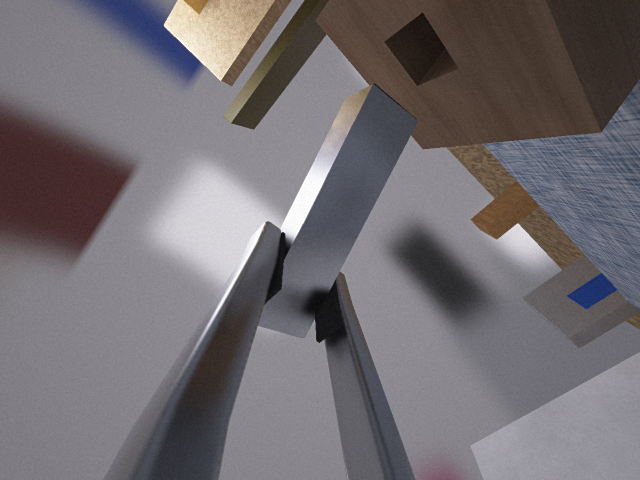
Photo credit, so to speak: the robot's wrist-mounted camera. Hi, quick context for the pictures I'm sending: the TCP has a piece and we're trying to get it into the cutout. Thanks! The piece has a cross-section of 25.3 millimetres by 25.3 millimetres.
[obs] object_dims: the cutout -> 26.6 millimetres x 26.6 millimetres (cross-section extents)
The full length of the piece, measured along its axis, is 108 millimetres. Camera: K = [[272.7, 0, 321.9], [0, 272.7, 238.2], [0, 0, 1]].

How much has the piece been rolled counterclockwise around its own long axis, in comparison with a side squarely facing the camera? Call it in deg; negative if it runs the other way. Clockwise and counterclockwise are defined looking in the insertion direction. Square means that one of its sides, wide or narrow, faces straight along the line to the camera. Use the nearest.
-23

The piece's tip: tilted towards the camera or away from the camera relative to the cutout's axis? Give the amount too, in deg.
Towards, 4 deg

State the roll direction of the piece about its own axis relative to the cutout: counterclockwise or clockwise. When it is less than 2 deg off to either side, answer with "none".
none

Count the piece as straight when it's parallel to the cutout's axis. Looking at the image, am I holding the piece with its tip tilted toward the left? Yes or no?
Yes

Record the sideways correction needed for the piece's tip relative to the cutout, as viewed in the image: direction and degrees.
Right, 10°

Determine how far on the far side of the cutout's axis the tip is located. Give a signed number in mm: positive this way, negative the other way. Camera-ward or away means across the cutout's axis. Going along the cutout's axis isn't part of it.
-0.3

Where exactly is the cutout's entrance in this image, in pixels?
(419, 54)

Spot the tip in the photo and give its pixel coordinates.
(381, 107)

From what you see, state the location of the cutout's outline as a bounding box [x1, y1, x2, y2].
[384, 12, 458, 85]

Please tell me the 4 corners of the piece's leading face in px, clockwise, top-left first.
(349, 97), (375, 83), (416, 118), (385, 125)

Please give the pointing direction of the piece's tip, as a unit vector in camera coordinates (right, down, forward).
[0.46, -0.89, -0.07]

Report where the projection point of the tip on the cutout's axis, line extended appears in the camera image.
(380, 107)

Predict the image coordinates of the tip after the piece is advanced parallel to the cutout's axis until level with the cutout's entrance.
(420, 54)
